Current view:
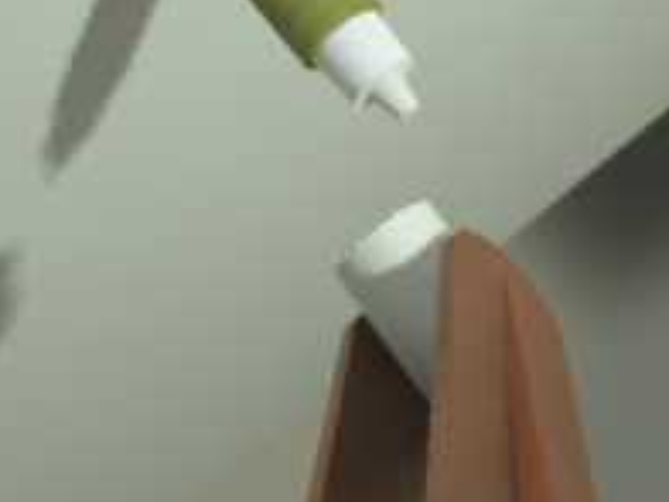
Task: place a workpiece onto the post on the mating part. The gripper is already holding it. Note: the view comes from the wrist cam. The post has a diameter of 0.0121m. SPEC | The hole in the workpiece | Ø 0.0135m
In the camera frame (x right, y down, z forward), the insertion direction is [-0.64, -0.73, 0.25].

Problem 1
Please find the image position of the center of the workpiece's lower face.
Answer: (380, 236)

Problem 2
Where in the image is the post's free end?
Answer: (409, 114)

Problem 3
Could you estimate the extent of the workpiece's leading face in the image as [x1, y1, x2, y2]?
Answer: [333, 200, 427, 272]

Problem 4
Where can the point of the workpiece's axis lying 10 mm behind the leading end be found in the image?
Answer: (422, 291)

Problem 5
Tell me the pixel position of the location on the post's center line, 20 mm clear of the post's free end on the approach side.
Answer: (498, 218)

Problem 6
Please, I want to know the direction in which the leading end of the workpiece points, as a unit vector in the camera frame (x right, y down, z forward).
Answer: [-0.61, -0.75, 0.26]

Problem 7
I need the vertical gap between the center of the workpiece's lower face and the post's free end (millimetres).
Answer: 10.4

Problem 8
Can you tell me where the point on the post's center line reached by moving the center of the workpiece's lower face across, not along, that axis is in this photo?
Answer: (455, 168)

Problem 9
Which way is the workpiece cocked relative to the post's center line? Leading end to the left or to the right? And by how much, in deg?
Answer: 2.2° right

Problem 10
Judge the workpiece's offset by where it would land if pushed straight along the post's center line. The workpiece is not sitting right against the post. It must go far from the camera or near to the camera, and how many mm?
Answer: Near to the camera, by 3.5 mm.

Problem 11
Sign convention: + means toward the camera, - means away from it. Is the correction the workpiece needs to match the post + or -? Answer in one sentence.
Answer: The correction is +.

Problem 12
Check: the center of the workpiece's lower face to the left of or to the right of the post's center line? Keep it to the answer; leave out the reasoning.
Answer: left
